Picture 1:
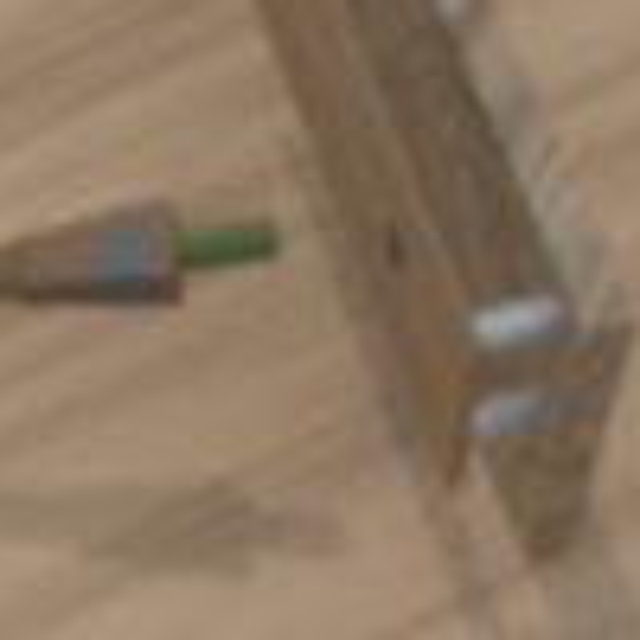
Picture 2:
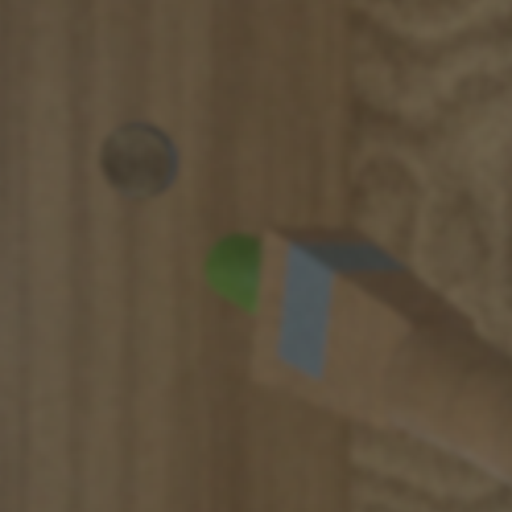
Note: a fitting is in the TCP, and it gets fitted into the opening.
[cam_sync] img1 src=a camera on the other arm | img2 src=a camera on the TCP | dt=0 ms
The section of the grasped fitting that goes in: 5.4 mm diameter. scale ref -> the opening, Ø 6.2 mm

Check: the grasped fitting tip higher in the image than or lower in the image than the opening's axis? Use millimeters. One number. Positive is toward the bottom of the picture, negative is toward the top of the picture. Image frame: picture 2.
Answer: 9.1
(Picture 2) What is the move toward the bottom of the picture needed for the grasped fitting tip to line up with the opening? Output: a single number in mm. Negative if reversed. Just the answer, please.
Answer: -9.1
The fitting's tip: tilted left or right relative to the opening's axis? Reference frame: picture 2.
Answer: Left
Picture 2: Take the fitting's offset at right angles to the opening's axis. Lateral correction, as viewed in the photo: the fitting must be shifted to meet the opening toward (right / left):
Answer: Left
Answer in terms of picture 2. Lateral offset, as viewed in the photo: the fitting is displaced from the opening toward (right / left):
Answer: Right
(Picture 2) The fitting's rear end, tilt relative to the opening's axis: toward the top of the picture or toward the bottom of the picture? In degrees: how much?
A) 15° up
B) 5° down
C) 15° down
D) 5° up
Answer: C
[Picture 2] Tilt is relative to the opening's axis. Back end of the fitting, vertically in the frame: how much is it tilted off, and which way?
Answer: 15°, down
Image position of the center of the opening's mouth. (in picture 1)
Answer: (394, 247)
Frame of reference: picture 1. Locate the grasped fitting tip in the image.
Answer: (277, 238)
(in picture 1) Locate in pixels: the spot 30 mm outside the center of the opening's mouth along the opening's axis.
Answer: (156, 305)
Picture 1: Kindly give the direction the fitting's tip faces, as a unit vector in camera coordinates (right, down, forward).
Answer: [0.98, -0.10, -0.15]
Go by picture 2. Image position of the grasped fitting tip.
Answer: (235, 264)
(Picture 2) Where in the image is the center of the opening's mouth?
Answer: (139, 160)
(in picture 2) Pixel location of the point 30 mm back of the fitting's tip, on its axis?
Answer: (416, 366)
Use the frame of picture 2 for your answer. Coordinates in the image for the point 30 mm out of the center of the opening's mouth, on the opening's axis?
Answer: (226, 127)
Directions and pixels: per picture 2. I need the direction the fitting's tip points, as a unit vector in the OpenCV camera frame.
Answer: [-0.58, -0.25, 0.77]
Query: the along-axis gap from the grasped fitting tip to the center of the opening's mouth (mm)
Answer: 12.0 mm
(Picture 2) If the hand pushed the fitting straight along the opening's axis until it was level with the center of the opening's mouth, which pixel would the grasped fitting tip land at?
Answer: (201, 268)
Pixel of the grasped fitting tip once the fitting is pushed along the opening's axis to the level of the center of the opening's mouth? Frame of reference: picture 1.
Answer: (368, 215)
